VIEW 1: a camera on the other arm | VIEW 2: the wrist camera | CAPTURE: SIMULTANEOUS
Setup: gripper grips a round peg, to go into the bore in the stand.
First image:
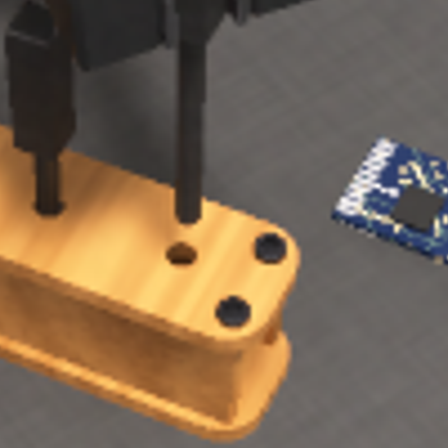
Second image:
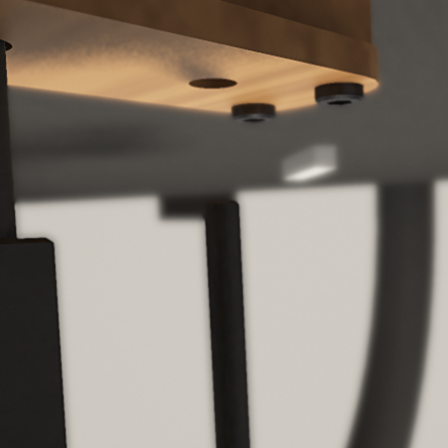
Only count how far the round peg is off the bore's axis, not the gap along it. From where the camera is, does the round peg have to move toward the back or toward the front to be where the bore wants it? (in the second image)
front
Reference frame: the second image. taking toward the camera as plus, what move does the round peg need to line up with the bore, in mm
+3 mm
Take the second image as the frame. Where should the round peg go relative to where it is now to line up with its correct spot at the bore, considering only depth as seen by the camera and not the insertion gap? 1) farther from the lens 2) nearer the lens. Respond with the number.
2
